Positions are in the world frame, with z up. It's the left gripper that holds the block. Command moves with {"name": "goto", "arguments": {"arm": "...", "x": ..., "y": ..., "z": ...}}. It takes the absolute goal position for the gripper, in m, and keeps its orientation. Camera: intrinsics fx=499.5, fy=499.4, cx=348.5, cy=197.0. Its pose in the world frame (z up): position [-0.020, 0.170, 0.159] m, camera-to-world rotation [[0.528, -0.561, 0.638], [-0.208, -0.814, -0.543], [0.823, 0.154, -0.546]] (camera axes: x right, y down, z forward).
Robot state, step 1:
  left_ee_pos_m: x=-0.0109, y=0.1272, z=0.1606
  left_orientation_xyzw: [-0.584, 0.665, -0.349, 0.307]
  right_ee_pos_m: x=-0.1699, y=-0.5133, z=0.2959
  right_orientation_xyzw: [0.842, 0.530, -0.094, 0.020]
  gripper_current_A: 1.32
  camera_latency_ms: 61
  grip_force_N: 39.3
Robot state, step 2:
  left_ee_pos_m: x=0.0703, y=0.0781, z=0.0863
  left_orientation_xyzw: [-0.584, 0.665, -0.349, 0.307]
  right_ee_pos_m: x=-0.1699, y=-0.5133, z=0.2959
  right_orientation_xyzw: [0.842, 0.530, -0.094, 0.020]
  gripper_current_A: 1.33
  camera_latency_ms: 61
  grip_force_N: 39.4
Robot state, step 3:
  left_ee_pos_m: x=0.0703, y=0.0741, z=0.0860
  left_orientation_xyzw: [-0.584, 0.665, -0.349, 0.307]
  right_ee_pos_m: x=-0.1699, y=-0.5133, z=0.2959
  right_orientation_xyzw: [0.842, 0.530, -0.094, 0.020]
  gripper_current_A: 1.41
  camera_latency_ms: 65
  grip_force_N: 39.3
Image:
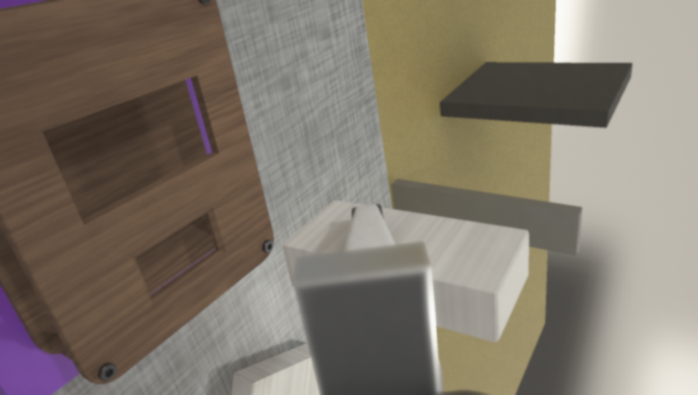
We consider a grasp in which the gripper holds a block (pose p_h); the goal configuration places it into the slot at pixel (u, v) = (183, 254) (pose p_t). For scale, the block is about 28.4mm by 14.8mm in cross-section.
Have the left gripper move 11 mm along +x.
{"name": "goto", "arguments": {"arm": "left", "x": 0.0813, "y": 0.0741, "z": 0.0860}}
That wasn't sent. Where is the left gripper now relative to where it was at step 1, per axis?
x=0.0812, y=-0.0531, z=-0.0746
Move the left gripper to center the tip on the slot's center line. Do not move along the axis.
{"name": "goto", "arguments": {"arm": "left", "x": 0.0485, "y": 0.0756, "z": 0.0860}}
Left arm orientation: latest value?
[-0.584, 0.665, -0.349, 0.307]
